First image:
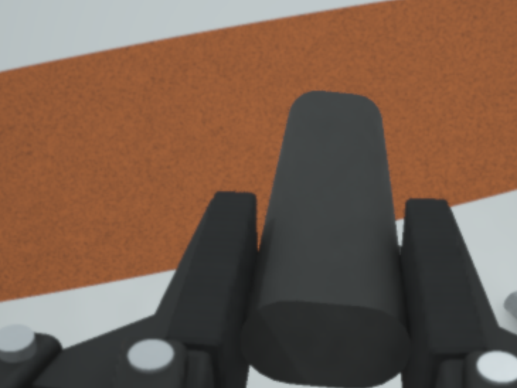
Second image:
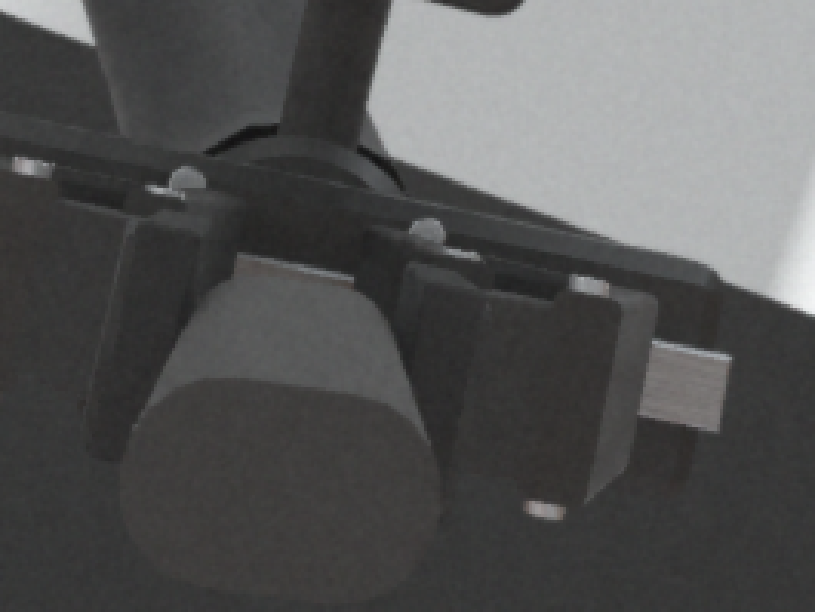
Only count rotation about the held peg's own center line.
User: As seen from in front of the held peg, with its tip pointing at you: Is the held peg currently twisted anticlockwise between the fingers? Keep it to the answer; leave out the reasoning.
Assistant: Yes
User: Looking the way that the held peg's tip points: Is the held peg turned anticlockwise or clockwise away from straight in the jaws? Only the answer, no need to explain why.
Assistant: Clockwise
